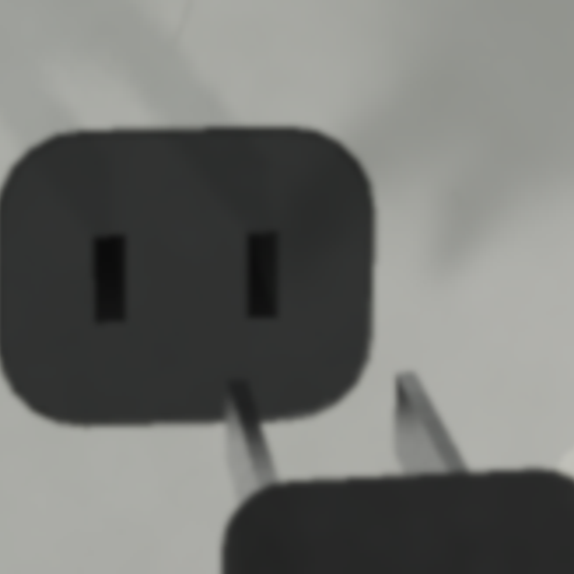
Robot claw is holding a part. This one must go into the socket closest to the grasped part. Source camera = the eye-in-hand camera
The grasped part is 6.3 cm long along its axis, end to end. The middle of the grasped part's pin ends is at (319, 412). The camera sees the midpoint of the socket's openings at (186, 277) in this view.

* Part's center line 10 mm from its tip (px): (358, 508)
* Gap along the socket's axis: 11 mm
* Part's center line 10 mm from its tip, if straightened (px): (353, 505)
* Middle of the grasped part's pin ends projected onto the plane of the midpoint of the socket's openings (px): (290, 334)
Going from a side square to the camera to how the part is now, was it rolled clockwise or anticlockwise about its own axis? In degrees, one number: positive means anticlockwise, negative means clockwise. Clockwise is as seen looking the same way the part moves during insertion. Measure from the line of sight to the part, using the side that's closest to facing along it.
-21
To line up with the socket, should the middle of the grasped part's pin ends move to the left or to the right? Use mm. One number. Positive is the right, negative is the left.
-7
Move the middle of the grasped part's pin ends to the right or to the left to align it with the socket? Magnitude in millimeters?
Left, 7 mm
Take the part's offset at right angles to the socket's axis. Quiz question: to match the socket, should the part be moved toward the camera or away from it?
Toward it
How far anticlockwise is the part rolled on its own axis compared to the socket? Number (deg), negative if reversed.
0
